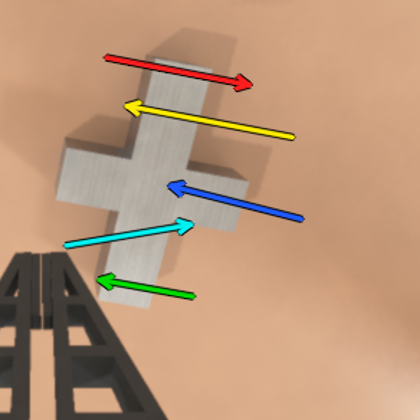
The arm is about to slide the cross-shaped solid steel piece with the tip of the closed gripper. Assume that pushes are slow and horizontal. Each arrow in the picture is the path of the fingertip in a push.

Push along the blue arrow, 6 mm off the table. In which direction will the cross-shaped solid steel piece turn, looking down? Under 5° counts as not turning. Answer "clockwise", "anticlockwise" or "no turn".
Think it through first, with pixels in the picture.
The push goes from (301, 219) to (170, 186).
In the picture, it goes mostly left.
The center of mass is at (147, 183).
The push's line passes through the center of mass.
Pushing left, through the center of mass, slides it with almost no turn.
Answer: no turn
